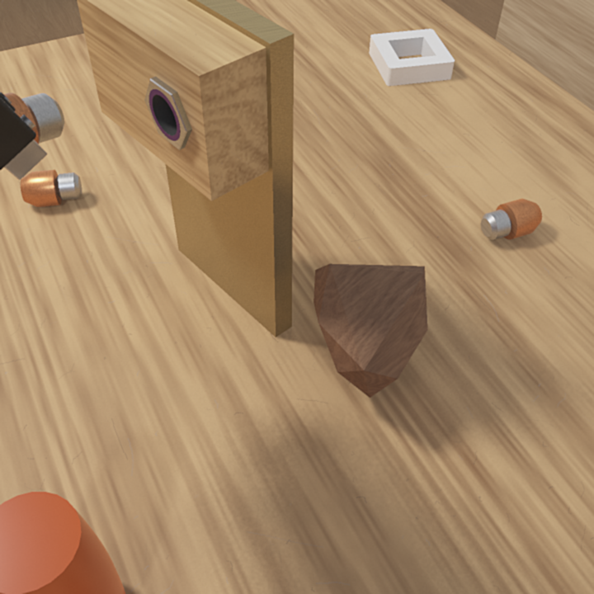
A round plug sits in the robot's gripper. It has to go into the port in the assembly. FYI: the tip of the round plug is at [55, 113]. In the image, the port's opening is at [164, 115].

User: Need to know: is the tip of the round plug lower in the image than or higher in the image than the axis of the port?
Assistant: higher

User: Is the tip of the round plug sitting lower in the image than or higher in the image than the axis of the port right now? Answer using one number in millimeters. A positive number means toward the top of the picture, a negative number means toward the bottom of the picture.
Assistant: 15.8

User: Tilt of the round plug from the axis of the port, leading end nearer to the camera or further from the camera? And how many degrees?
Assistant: 10 deg further

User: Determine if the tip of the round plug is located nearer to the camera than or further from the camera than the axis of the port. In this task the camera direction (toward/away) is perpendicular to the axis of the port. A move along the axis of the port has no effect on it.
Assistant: further
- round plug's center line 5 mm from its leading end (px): [43, 117]
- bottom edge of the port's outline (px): [173, 135]
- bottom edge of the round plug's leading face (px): [61, 129]
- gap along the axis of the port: 36.1 mm
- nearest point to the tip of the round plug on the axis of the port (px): [82, 151]
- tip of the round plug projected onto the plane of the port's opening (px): [138, 80]
